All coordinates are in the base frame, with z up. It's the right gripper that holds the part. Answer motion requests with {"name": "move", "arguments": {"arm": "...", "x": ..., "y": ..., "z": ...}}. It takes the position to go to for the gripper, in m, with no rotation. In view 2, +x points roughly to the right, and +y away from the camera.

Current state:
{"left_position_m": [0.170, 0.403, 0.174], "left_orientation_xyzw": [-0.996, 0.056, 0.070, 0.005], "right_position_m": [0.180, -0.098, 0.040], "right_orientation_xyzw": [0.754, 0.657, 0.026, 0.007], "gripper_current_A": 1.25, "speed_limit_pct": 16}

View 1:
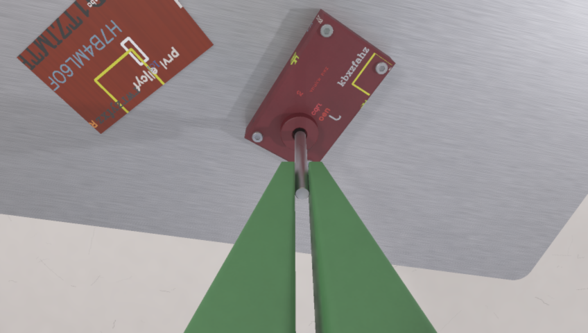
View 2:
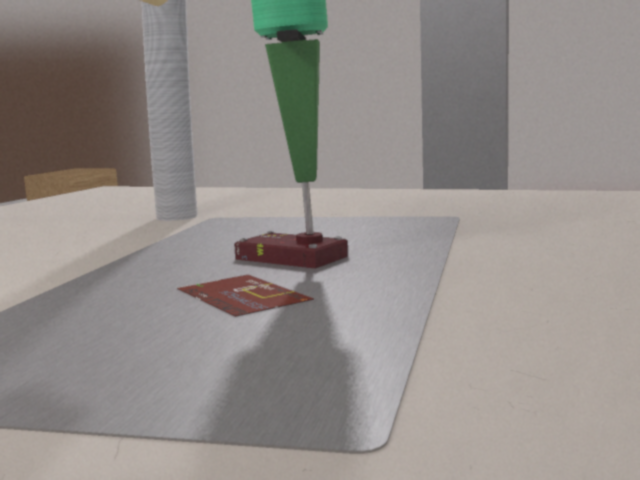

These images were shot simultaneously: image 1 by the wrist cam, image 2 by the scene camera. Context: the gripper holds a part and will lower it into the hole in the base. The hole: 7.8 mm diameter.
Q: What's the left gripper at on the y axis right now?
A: 0.403

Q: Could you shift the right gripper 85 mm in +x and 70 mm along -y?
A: {"name": "move", "arguments": {"arm": "right", "x": 0.265, "y": -0.168, "z": 0.040}}

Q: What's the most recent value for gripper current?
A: 1.25 A
